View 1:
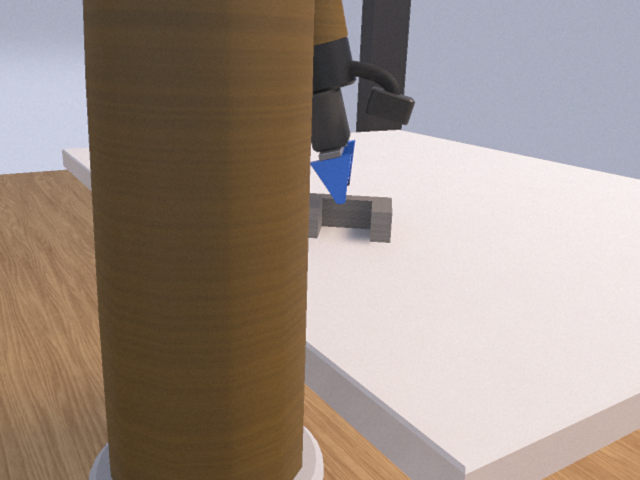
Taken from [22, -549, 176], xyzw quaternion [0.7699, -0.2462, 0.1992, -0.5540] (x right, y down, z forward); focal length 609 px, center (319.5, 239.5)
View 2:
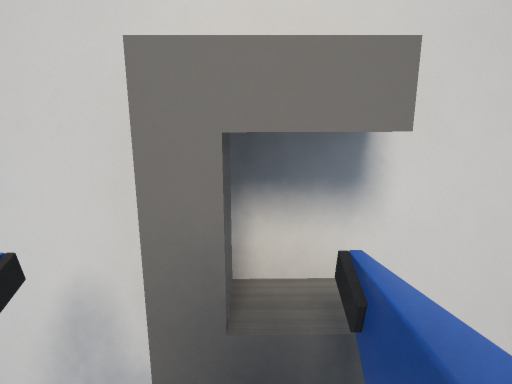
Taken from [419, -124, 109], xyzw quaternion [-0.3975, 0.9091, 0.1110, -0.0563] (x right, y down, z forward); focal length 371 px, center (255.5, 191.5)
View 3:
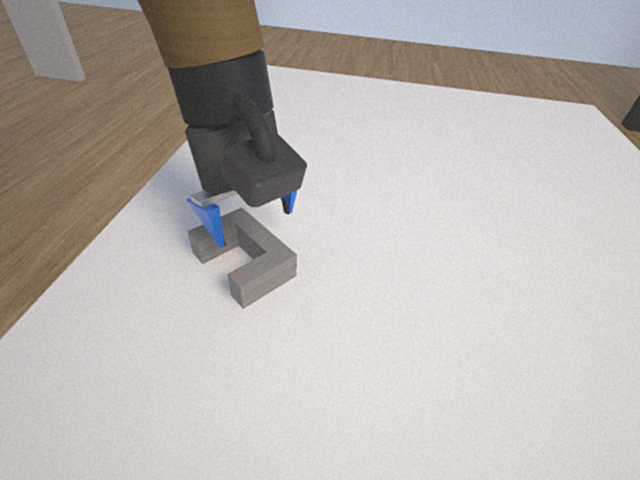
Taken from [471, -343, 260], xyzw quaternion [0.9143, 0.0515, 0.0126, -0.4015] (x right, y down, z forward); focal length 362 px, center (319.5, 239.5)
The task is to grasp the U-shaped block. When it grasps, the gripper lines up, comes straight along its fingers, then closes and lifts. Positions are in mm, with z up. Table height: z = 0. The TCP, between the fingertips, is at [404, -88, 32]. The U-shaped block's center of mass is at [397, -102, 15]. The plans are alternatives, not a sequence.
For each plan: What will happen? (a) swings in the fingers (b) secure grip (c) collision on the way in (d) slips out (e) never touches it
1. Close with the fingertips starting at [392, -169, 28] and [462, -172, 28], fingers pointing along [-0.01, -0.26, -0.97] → e
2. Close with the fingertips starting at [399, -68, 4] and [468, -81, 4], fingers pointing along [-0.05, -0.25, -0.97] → c
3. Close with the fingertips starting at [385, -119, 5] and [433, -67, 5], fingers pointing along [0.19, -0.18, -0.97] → b
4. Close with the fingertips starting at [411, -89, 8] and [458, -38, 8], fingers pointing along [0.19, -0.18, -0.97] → c
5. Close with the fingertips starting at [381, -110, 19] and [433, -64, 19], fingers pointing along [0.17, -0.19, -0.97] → b
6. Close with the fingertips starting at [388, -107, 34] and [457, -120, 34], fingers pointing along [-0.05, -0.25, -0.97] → e
